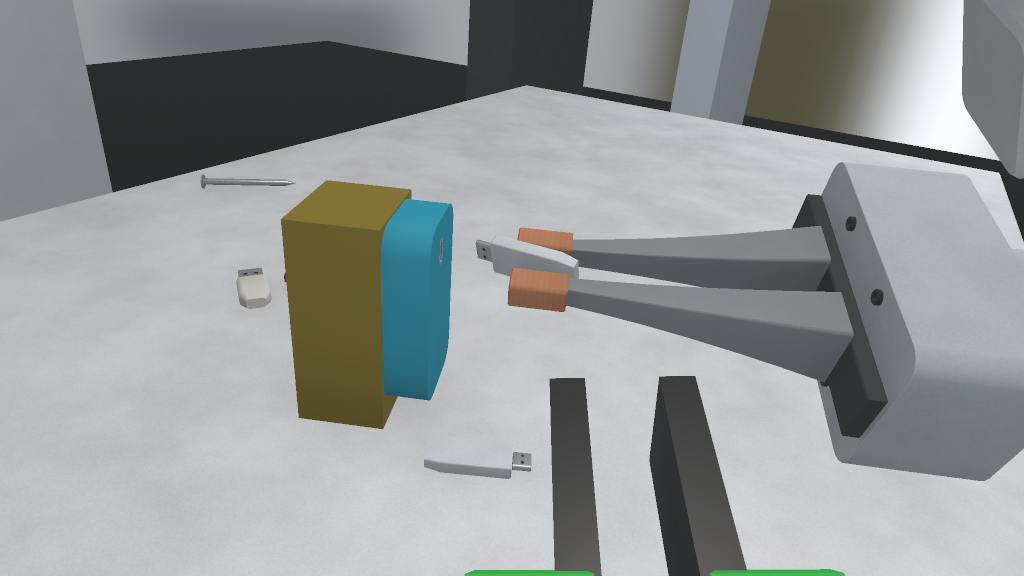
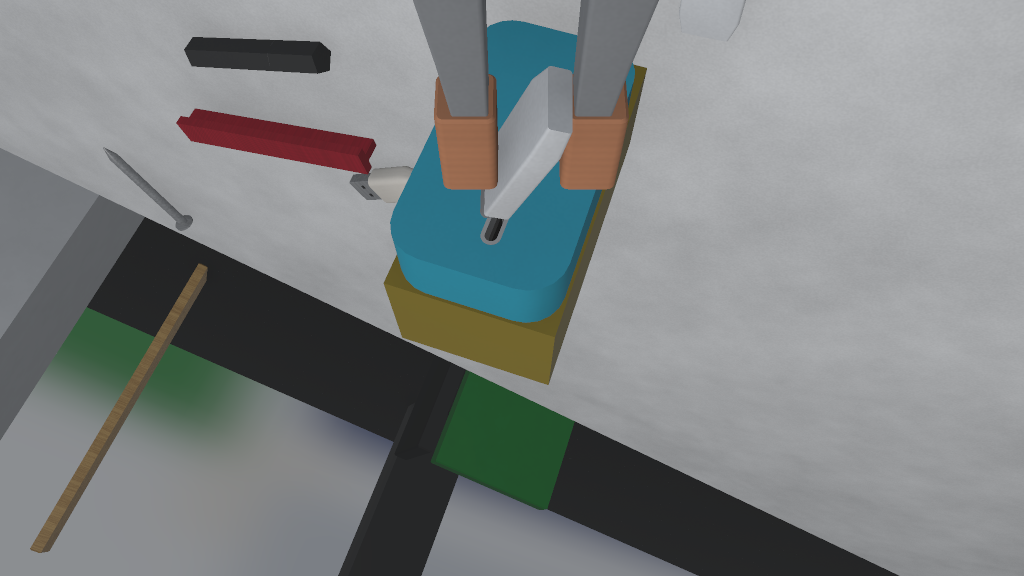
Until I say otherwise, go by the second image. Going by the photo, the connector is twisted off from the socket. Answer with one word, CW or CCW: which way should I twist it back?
CW

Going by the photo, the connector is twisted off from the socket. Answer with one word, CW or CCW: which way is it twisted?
CCW

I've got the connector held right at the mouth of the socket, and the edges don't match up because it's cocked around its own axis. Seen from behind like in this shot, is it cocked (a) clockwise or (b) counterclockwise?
b

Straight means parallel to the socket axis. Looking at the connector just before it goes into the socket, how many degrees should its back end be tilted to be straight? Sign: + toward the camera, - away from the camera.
-8°

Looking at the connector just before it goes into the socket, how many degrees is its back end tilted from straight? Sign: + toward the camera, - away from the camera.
+8°

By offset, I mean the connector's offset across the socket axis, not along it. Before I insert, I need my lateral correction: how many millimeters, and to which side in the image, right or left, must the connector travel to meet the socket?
1.7 mm, right

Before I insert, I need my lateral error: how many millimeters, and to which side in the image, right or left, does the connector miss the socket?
1.7 mm, left

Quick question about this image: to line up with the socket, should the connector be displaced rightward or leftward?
It should be displaced rightward.

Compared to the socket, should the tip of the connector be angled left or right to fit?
Right.

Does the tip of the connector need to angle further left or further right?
Further right

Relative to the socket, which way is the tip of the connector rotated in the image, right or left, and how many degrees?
Left, 19 degrees

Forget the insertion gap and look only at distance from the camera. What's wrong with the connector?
Too close to the camera.

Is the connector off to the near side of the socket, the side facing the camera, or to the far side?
near
